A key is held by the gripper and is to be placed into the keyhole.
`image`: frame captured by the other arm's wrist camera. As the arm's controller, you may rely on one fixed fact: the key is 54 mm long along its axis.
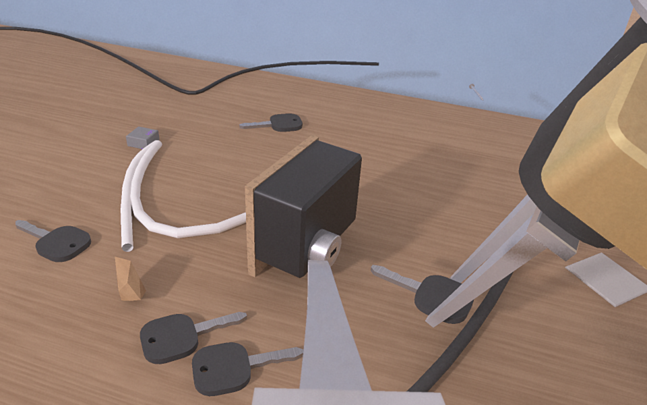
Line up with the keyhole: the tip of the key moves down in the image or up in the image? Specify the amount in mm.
Down, 0.1 mm
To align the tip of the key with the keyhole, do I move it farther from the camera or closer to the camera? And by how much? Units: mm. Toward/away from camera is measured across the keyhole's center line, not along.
Farther, 0.1 mm
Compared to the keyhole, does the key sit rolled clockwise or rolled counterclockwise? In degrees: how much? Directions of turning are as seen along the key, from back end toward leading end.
Hard to tell from this view: somewhere between 13° clockwise and 27° counterclockwise. I'd look again from closer, or from another side.
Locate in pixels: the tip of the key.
(371, 267)
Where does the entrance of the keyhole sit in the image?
(333, 252)
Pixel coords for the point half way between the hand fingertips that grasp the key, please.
(439, 303)
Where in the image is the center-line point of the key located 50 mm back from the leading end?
(461, 305)
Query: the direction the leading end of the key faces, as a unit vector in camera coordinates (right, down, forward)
[-0.86, -0.33, 0.38]
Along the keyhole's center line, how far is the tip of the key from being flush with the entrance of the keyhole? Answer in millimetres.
23.3 mm
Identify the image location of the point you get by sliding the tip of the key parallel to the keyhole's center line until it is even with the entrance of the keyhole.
(333, 252)
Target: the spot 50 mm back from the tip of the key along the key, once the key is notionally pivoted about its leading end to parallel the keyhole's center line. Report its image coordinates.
(461, 304)
